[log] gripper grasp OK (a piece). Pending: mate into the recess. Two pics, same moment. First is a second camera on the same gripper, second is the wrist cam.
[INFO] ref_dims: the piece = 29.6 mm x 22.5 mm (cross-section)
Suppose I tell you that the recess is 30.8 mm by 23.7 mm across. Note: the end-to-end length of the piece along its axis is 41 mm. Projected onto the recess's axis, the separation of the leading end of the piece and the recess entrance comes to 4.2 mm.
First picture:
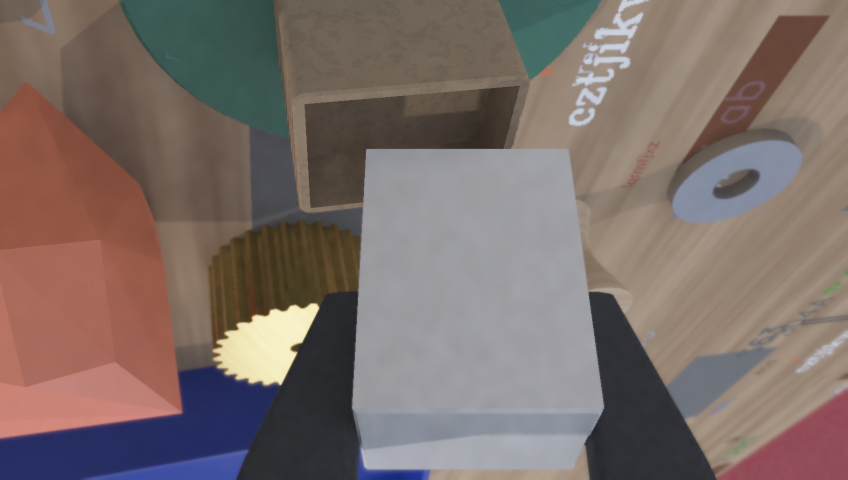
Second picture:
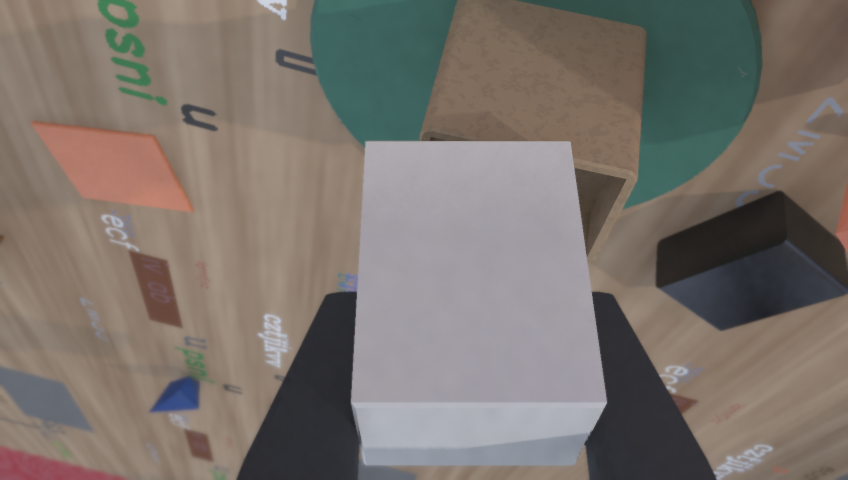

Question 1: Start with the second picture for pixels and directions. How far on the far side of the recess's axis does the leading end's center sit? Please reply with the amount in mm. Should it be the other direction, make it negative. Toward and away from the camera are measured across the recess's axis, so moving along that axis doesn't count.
-7.1
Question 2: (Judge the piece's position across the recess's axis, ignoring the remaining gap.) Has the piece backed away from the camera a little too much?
No
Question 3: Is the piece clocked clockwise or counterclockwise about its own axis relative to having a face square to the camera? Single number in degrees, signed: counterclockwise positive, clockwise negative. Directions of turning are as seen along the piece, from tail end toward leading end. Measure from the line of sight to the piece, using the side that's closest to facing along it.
-4
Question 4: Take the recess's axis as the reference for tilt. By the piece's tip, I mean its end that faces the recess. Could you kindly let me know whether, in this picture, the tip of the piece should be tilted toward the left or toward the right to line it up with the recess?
The tip should be tilted toward the right.
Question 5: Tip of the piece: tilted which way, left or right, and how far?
12° to the left
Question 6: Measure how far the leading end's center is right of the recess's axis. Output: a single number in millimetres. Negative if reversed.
-8.3
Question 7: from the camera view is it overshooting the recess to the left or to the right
to the left
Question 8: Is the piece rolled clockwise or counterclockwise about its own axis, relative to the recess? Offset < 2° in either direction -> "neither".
Counterclockwise
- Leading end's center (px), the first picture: (464, 193)
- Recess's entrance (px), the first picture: (409, 150)
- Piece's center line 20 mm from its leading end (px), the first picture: (468, 303)
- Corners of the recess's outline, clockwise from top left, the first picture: (304, 104), (520, 85), (493, 187), (310, 208)
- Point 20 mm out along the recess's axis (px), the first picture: (436, 259)
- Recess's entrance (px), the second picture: (513, 202)
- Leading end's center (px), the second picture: (464, 186)
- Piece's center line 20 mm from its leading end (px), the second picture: (468, 297)
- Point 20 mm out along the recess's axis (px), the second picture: (495, 305)
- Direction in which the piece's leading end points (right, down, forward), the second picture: [0.00, -0.83, 0.56]
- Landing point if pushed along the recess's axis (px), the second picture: (469, 166)
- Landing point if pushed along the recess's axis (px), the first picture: (458, 173)
